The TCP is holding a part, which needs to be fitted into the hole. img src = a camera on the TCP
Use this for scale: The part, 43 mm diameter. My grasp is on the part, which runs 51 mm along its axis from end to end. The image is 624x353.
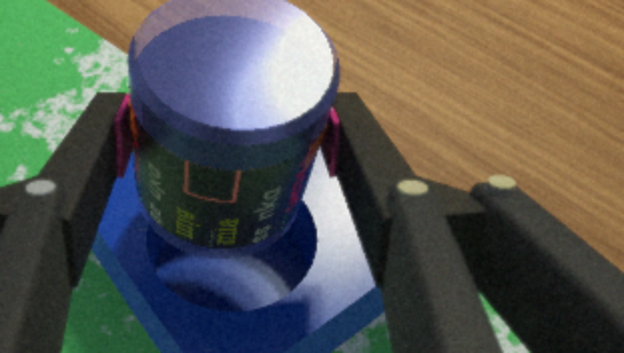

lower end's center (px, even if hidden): (218, 188)
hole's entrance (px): (231, 234)
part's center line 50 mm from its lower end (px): (235, 55)
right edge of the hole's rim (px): (317, 233)
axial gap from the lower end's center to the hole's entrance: 13.4 mm
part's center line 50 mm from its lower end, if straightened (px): (216, 42)
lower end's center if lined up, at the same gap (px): (232, 207)
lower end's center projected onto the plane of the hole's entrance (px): (219, 216)
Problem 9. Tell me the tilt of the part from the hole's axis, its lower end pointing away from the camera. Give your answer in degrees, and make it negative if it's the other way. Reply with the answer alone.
4
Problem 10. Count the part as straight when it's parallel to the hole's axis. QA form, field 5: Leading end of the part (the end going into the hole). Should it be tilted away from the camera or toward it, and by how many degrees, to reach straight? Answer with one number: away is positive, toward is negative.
-4°
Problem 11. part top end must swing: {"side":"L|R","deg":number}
{"side":"L","deg":4}
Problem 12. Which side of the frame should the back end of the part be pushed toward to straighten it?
Left
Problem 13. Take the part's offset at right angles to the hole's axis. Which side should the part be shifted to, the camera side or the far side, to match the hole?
The camera side, 6.1 mm.
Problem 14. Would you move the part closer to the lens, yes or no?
Yes
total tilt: 6°
